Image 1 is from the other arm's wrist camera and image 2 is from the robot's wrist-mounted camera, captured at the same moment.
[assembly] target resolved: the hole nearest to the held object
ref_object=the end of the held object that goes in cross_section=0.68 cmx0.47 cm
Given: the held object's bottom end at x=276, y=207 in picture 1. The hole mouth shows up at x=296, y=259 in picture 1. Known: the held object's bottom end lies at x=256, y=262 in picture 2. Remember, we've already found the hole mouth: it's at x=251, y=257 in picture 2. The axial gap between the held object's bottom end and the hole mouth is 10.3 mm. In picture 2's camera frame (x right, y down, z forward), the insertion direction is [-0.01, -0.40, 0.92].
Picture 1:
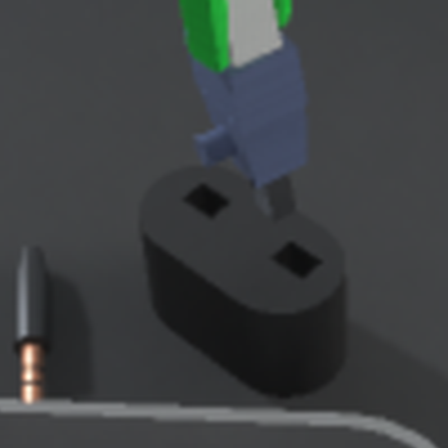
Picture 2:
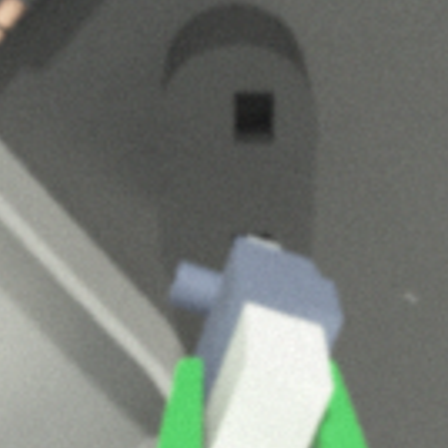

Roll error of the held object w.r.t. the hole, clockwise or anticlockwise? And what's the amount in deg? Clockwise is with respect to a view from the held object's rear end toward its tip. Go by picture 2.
18.5 degrees clockwise
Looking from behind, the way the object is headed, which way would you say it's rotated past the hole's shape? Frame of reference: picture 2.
Clockwise.
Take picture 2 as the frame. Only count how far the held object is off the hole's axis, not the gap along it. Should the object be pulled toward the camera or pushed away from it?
pushed
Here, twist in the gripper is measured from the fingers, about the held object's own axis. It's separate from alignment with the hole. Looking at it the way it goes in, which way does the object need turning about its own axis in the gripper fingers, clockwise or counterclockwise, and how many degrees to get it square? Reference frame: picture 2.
18.7° counterclockwise
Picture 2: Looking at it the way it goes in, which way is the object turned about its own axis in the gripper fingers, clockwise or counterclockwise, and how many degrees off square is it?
18.7° clockwise
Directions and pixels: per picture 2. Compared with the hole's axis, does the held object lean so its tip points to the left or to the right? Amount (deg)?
0.5 degrees right
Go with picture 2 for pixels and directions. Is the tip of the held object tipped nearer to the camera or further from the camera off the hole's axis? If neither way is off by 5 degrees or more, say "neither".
Further
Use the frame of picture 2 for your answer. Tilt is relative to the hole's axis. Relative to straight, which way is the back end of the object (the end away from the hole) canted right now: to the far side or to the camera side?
Camera side
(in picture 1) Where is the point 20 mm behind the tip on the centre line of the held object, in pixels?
x=256, y=119
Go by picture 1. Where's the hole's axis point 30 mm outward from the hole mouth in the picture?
x=290, y=139
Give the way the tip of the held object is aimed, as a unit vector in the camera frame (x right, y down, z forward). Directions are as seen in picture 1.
[0.21, 0.79, 0.57]
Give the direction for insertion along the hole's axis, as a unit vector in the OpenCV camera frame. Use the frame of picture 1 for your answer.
[0.10, 0.75, 0.65]
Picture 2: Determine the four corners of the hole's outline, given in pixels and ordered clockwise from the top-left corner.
x=232, y=234, x=270, y=234, x=269, y=280, x=231, y=280
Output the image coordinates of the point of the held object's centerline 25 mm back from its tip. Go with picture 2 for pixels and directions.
x=259, y=329
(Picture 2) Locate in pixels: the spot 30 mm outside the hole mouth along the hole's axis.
x=258, y=364
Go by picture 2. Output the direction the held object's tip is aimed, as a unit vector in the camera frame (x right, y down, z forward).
[0.01, -0.26, 0.96]
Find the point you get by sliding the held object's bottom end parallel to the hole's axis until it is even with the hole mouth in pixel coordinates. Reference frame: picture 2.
x=253, y=230
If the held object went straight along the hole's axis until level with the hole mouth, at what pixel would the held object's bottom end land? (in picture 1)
x=278, y=246
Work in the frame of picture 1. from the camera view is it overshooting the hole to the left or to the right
to the left
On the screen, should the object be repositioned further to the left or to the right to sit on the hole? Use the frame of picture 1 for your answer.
It should be repositioned further to the right.
